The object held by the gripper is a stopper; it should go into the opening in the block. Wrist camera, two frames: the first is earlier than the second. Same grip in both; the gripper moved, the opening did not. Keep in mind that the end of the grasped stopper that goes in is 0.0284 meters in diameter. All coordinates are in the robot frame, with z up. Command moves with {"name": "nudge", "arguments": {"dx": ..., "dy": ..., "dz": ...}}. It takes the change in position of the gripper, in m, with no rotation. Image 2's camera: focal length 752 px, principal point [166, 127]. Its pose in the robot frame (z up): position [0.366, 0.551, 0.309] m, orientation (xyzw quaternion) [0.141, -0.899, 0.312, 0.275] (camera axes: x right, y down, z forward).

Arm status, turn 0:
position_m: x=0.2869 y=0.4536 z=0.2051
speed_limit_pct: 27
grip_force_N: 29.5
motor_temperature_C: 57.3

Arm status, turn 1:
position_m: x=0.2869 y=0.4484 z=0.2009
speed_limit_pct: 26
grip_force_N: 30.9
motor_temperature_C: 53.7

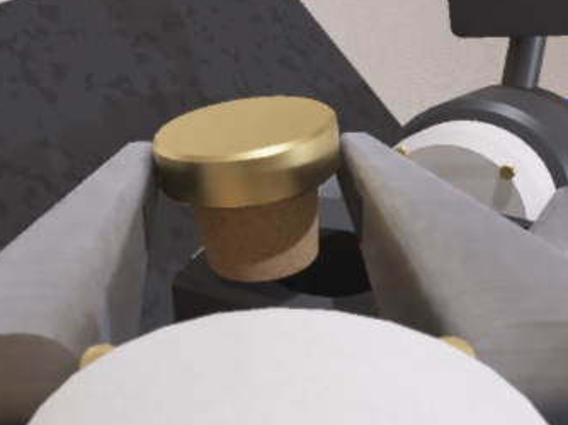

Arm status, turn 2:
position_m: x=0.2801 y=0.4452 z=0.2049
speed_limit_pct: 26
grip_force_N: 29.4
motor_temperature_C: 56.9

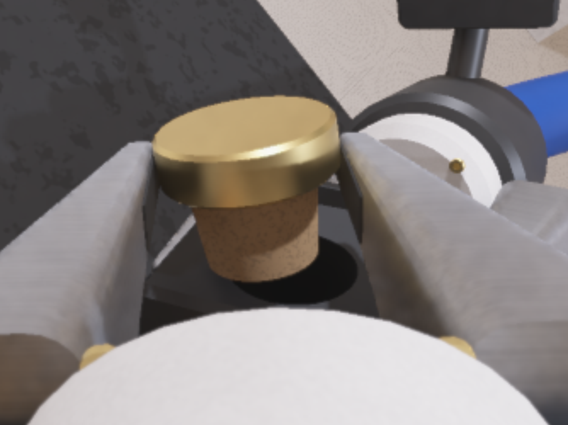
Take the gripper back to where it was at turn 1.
{"name": "nudge", "arguments": {"dx": 0.0068, "dy": 0.0032, "dz": -0.0040}}
